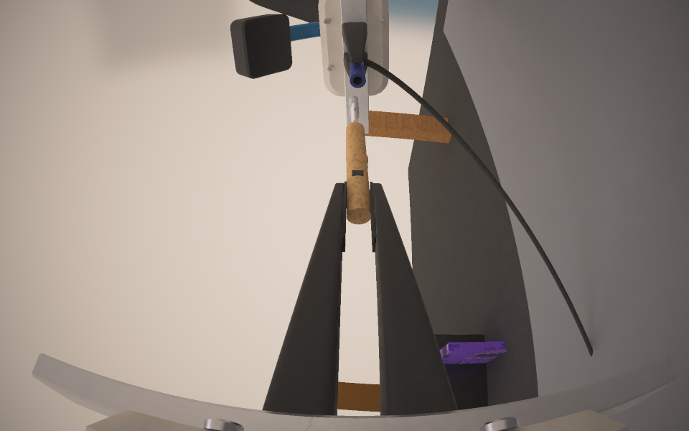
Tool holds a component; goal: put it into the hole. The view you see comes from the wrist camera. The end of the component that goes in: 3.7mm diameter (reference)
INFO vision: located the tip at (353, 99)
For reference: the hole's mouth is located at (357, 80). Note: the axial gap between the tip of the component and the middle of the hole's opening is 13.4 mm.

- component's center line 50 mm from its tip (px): (357, 180)
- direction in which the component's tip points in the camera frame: [0.00, -0.76, 0.66]
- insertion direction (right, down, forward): [0.01, -0.71, 0.70]
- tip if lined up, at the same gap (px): (358, 92)
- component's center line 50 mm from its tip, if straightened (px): (355, 171)
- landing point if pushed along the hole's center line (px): (353, 86)

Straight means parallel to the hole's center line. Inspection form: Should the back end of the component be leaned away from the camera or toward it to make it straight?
The back end should be leaned 4° toward the camera.

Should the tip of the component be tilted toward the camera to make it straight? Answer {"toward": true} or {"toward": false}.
{"toward": false}

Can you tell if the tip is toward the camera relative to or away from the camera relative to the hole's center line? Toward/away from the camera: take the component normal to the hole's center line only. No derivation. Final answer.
away

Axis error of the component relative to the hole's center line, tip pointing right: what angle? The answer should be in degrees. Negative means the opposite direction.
-1
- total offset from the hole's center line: 3.7 mm
